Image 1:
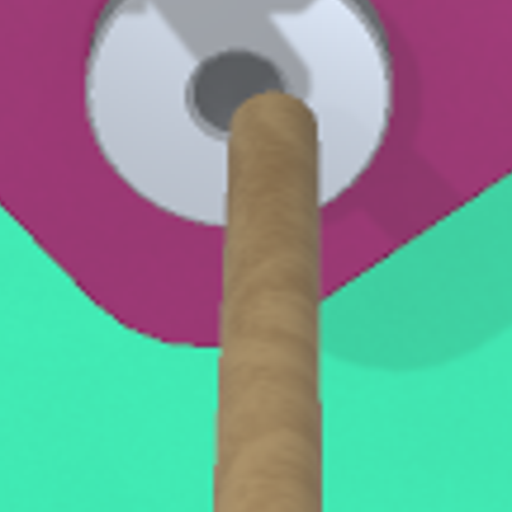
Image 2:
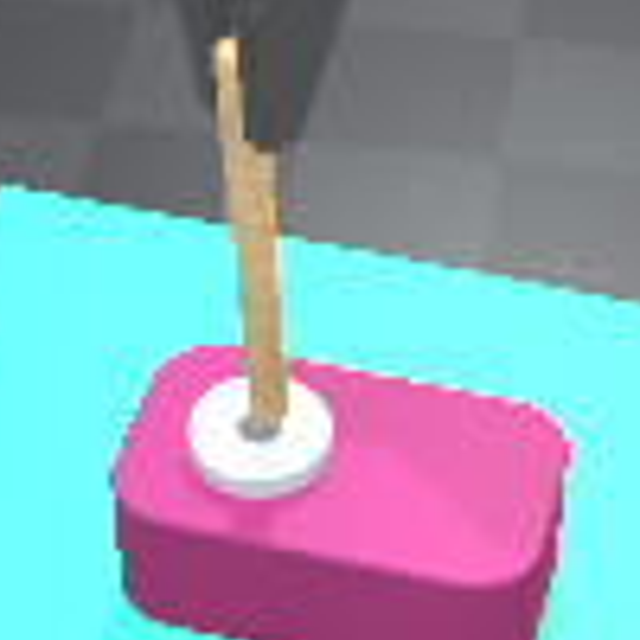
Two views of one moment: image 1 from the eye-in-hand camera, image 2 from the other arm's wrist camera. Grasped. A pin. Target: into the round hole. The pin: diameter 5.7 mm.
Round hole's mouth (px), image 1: (238, 97)
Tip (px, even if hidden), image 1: (274, 126)
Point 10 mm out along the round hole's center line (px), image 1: (235, 167)
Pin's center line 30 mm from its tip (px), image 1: (269, 395)
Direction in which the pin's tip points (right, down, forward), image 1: [0.00, -0.48, 0.88]
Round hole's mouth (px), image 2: (259, 425)
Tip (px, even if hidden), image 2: (269, 413)
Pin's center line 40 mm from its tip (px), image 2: (250, 196)
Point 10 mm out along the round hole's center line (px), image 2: (258, 374)
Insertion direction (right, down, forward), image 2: [-0.06, 0.68, 0.73]
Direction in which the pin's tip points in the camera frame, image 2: [-0.02, 0.66, 0.75]
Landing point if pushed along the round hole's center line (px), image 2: (270, 435)
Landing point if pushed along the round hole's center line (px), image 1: (274, 96)
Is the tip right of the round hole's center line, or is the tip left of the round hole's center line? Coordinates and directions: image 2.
Right
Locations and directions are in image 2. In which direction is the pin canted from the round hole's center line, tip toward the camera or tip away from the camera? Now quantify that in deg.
Away, 2°
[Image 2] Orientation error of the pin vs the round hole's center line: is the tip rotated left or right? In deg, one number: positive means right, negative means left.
3
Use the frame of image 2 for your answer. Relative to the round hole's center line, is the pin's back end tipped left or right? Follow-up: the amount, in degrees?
Left, 3°
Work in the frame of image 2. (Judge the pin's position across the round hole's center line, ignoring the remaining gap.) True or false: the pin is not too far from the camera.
True
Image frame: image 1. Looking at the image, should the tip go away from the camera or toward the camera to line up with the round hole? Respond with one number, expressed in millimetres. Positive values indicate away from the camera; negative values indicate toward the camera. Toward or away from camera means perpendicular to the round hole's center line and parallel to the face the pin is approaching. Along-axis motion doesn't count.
0.2
